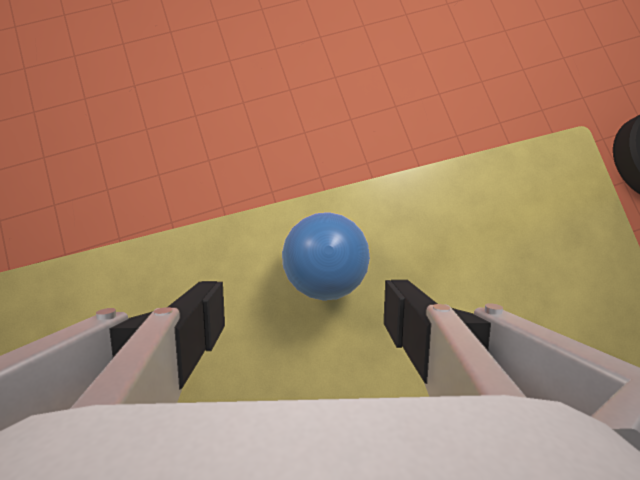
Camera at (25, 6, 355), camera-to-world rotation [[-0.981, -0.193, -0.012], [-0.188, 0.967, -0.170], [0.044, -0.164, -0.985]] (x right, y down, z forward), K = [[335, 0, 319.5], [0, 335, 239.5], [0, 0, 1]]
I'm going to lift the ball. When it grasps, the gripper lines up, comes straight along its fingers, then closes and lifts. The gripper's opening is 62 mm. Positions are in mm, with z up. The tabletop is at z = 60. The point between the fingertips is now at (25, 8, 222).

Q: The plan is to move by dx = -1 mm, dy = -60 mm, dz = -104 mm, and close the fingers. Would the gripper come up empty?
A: Yes
